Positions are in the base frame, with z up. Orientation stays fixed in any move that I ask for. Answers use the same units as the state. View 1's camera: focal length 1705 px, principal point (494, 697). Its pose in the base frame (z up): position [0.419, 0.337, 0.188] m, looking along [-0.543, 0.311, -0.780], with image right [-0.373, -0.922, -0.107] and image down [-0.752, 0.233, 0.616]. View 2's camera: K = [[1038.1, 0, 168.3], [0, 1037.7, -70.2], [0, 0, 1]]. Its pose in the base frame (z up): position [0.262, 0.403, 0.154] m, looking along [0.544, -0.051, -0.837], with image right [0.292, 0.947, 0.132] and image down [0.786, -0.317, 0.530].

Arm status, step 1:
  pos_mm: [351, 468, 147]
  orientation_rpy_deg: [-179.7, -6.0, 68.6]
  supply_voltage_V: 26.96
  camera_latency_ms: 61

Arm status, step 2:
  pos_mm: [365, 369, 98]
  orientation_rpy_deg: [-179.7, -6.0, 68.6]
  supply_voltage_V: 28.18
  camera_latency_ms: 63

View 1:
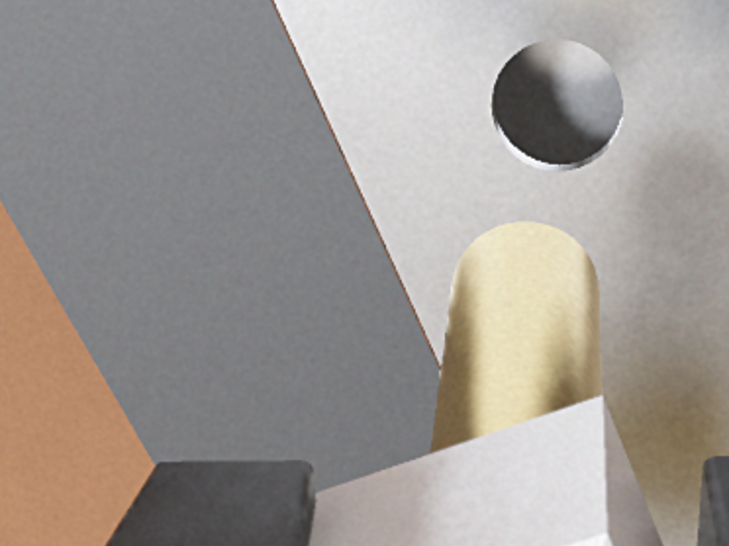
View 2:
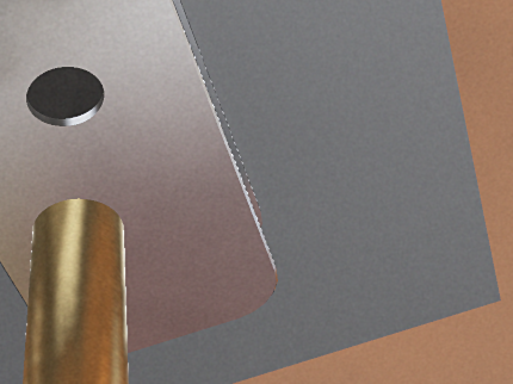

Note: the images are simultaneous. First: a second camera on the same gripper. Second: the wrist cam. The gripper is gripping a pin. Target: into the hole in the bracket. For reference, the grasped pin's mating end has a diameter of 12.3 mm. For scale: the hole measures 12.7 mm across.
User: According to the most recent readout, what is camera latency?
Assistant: 63 ms
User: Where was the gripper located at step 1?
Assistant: [351, 468, 147]
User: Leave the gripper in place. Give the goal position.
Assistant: [365, 369, 98]
